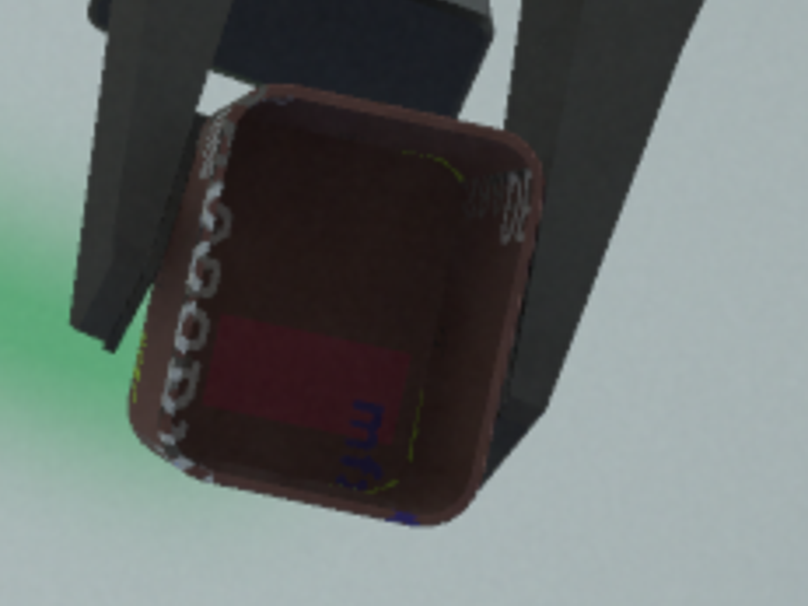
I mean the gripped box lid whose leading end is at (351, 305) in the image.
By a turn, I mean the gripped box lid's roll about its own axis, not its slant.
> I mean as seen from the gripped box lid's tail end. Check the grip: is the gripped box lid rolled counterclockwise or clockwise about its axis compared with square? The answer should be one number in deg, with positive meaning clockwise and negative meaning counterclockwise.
+10
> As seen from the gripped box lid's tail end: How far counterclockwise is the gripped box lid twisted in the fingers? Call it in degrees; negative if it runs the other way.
-10
